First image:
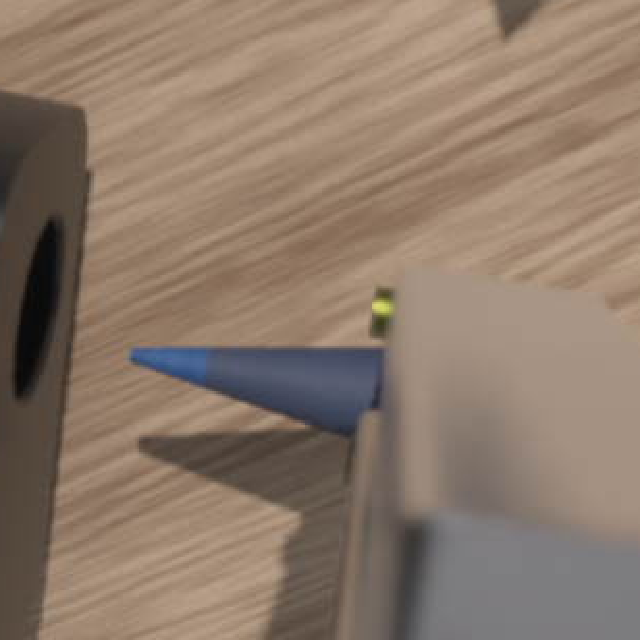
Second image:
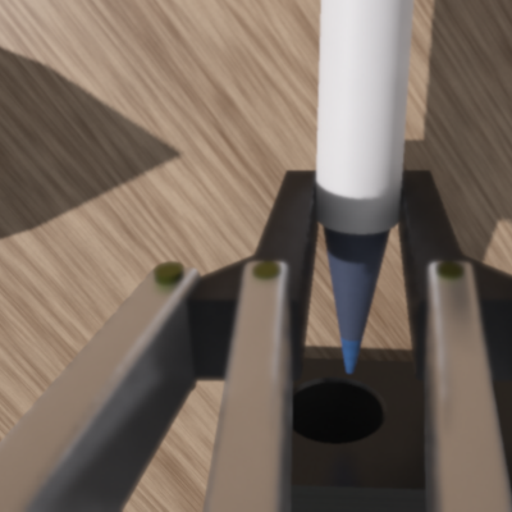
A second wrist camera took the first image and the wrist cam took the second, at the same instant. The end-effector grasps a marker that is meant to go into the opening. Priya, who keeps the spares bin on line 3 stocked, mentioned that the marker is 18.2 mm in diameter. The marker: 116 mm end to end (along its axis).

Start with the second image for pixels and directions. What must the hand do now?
Shift the marker 0.0033 m left and 0.0020 m away from the camera. Then slide it straight in.
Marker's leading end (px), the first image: (130, 354)
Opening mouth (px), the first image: (40, 309)
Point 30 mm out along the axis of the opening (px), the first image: (276, 349)
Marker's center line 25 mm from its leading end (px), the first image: (323, 387)
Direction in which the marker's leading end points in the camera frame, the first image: [-0.97, -0.17, -0.15]
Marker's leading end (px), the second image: (350, 371)
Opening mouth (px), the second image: (334, 408)
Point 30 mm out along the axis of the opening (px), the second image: (339, 297)
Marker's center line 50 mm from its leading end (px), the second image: (359, 168)
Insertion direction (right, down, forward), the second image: [-0.04, 0.95, 0.31]
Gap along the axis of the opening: 0.0119 m
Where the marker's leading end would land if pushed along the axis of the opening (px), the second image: (348, 414)
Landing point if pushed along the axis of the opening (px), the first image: (34, 338)
